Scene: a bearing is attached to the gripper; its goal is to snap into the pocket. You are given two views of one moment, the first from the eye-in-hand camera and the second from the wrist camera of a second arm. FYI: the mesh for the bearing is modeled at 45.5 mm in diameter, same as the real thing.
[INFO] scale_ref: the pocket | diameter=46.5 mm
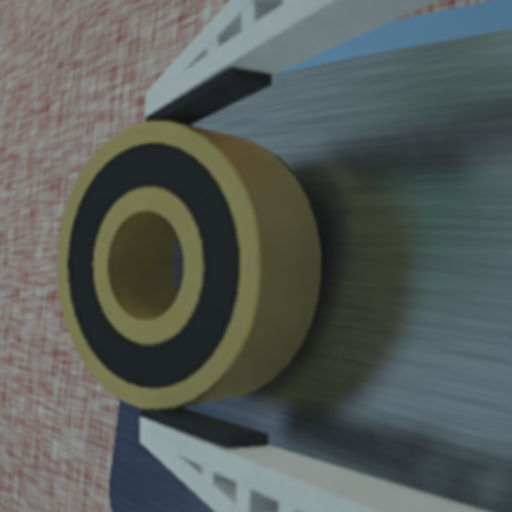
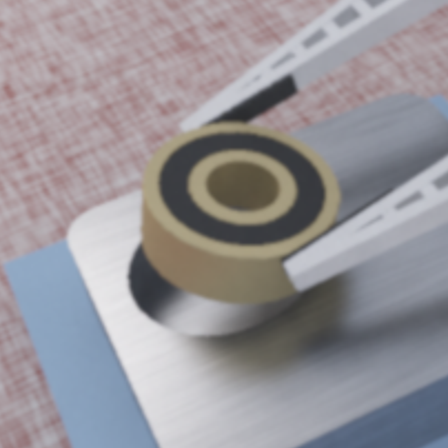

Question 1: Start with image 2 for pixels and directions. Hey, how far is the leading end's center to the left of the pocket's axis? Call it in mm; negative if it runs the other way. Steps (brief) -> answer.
Leading end at (236, 232), pocket at (222, 261)
Gap along the axis ≈ 7.4 mm
Pushed straight in, it lands at (241, 253)
Its miss has a component of 20.7 px to the right
Scale that way ≈ 4.15 px/mm
Offset = 20.7 / 4.15 = 5.0 mm
=> -5.0
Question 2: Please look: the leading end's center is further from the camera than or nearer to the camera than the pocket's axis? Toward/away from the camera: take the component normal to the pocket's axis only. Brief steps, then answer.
Image 2: leading end at (236, 232), pocket at (222, 261)
Image 1: leading end at (208, 266), pocket at (224, 269)
Let g be the gap along the axis, d the offset away from image 2's camera, and s the offset to the right in image 2
s ≈ 5.0 mm
In image 2 it looks 5.9 mm out along the axis: 0.71 g + 0.7 d - 0.01 s = 5.9
In image 1 it looks -0.2 mm across the axis (down is positive): -0.99 d + 0.17 s = -0.2
Solving: g = 7.3 mm, d = 1.1 mm
=> further
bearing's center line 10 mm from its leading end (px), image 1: (167, 265)
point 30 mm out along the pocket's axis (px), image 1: (77, 246)
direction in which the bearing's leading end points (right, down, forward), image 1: [0.72, -0.07, 0.69]
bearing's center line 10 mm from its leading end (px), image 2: (240, 202)
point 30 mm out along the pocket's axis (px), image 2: (199, 169)
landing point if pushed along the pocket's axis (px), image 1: (241, 271)
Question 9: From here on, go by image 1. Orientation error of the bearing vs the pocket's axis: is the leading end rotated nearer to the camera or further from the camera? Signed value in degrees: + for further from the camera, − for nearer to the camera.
13
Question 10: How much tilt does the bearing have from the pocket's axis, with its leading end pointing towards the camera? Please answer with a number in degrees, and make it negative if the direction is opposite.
-13
